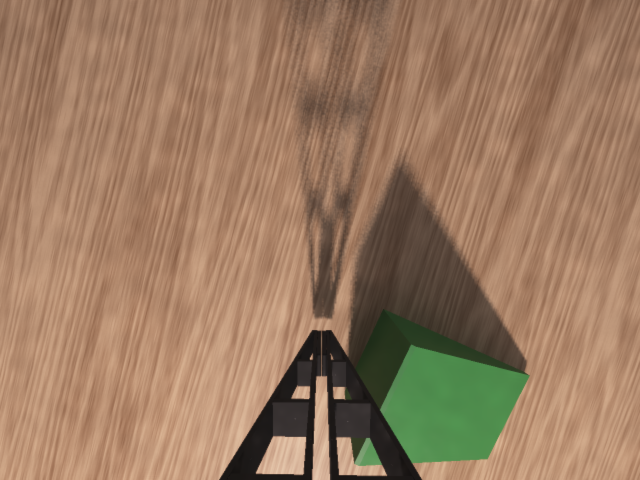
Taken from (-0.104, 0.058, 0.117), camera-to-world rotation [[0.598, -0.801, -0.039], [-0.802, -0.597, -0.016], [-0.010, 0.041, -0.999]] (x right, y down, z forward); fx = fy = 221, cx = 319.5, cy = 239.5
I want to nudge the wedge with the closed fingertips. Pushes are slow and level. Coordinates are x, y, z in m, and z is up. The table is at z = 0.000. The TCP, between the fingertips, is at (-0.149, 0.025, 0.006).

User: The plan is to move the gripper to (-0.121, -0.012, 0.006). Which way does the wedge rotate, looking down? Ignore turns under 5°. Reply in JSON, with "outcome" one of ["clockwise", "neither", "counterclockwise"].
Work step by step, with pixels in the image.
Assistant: The push goes from (321, 339) to (412, 339).
In the image, it goes mostly right.
The center of mass is at (424, 390). Projected to the push's height, it's at (419, 381).
The push's line passes above the center of mass.
Pushing right, above the center of mass, turns it clockwise.
Answer: {"outcome": "clockwise"}

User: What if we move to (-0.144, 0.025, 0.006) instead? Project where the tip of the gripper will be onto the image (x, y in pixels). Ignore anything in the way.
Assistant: (327, 331)
